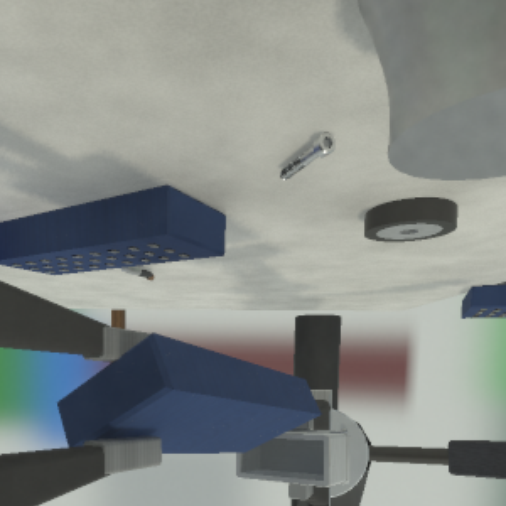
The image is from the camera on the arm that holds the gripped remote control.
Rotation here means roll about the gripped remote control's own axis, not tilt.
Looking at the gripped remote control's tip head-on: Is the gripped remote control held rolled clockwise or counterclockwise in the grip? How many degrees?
27° clockwise
